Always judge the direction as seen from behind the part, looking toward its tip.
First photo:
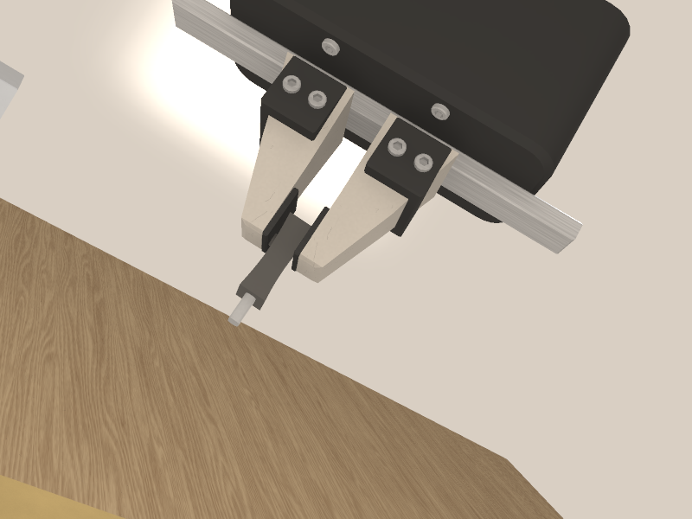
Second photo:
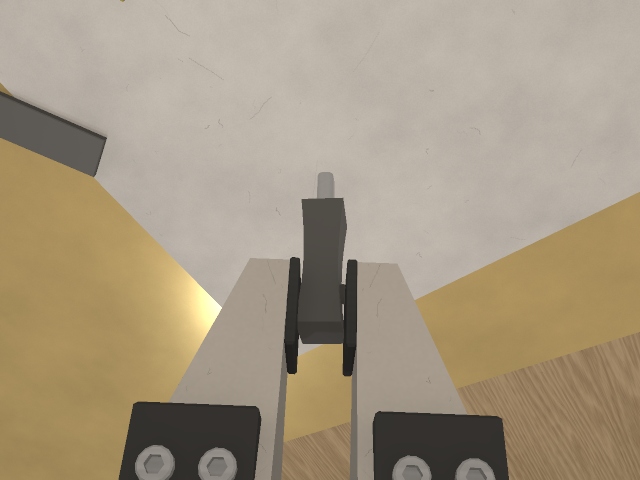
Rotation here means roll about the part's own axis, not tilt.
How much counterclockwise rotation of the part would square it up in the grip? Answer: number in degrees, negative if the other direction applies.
-6
